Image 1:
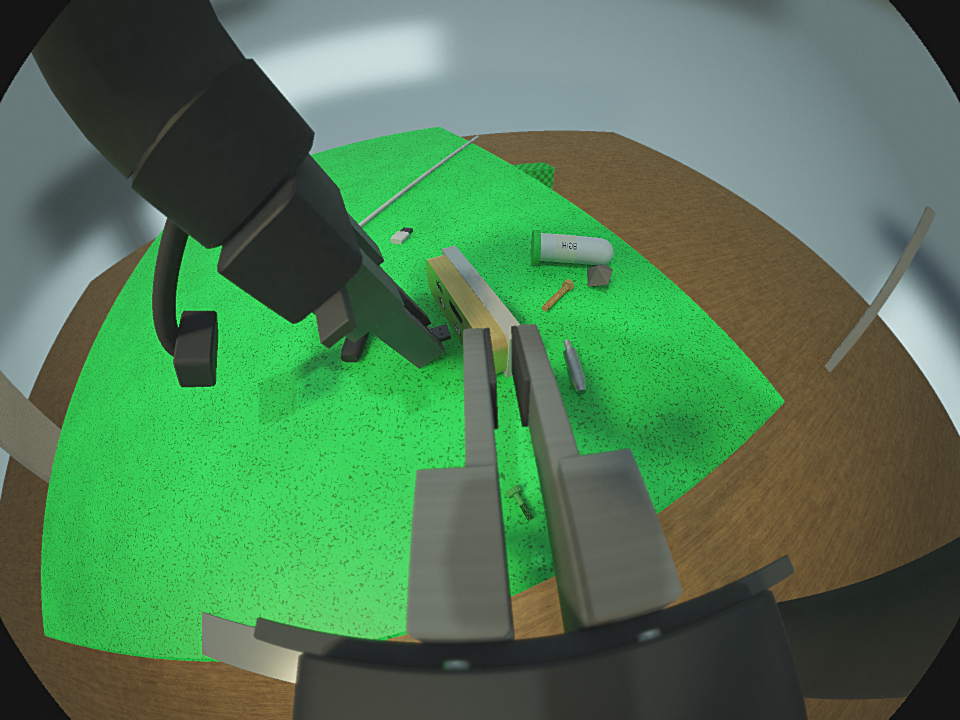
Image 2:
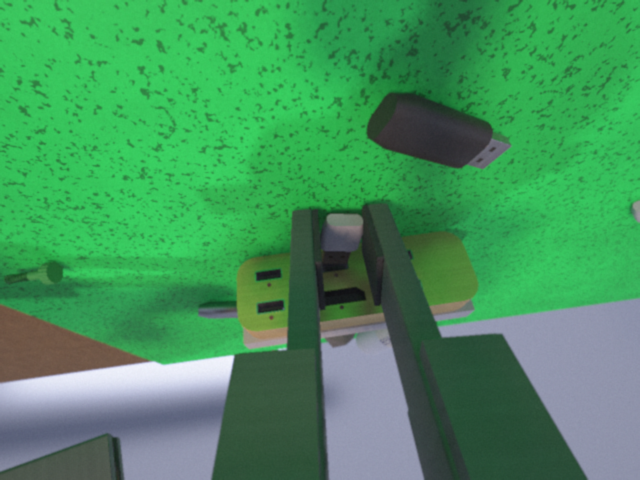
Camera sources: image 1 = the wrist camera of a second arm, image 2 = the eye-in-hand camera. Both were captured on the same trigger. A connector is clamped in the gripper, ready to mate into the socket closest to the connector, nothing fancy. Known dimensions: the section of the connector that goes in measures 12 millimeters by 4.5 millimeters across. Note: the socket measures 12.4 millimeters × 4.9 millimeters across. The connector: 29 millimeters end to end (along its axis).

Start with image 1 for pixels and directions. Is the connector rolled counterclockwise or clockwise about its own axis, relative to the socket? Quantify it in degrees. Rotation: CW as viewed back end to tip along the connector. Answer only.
Clockwise, 4°
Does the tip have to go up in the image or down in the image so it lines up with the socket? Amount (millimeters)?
0 mm
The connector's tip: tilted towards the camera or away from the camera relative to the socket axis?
Towards
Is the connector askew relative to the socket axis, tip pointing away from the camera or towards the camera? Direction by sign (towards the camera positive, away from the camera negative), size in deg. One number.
12
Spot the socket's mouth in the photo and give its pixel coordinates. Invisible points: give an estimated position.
x=457, y=328
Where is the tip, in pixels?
x=448, y=331
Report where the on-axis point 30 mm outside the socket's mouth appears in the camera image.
x=419, y=341
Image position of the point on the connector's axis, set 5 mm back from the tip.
x=442, y=333
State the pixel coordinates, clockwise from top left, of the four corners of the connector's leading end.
x=446, y=323, x=450, y=335, x=451, y=339, x=447, y=327
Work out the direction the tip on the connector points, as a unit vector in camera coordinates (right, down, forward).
[0.95, -0.30, 0.07]
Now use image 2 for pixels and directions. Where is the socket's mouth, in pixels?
x=334, y=265
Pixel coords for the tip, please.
x=334, y=259
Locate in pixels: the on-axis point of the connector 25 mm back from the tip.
x=343, y=226
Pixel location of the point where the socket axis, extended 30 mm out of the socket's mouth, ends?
x=334, y=235
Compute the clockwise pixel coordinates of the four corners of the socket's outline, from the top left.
x=321, y=262, x=346, y=259, x=347, y=268, x=322, y=271
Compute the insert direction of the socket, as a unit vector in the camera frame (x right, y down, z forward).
[0.04, 0.48, 0.88]
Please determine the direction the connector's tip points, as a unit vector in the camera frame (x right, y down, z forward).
[-0.11, 0.60, 0.80]
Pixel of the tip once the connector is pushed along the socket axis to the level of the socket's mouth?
x=334, y=265
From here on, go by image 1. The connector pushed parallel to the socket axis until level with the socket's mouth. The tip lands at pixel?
x=457, y=328
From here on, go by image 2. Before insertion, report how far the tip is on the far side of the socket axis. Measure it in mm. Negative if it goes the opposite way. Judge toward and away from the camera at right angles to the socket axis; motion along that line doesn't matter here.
0
